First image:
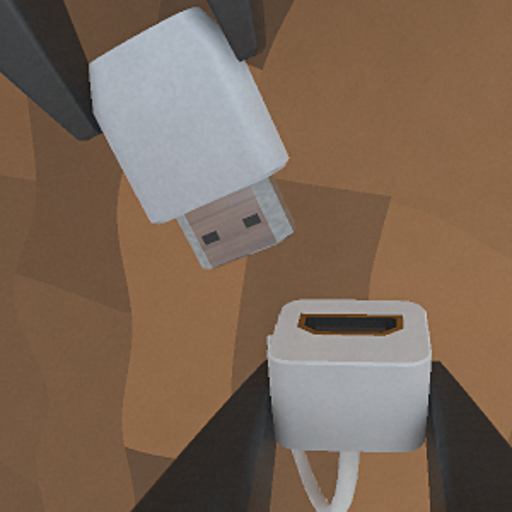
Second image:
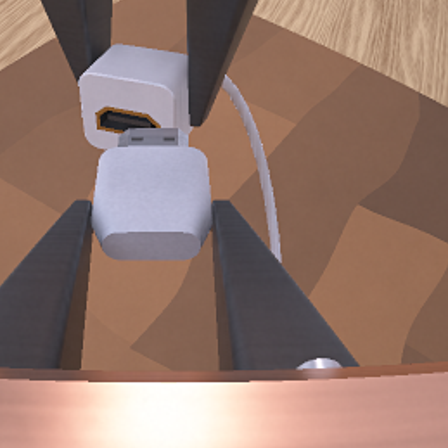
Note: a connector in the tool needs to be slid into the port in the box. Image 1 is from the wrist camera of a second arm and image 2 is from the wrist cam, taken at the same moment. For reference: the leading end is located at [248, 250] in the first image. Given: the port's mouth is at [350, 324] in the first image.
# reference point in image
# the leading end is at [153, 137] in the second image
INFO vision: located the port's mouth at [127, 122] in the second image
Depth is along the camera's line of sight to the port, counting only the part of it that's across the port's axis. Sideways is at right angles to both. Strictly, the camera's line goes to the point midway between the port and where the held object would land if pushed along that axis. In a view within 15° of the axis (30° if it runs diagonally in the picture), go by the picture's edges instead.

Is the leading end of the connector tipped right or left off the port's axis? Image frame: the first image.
right
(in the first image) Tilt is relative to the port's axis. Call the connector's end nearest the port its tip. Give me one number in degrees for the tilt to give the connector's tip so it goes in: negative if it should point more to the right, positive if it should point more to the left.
+21°
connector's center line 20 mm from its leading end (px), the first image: [182, 119]
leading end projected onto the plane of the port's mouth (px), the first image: [257, 352]
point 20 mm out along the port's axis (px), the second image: [89, 171]
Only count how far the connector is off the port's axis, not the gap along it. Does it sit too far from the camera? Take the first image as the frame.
No.
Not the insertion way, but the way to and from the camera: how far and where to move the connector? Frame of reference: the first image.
8 mm farther from the camera
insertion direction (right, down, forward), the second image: [0.39, -0.64, 0.66]
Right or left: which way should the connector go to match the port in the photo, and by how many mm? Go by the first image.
Right, 15 mm
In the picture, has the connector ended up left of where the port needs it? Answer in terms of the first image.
Yes
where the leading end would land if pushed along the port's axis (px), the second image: [180, 98]
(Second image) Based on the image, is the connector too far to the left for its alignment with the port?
No
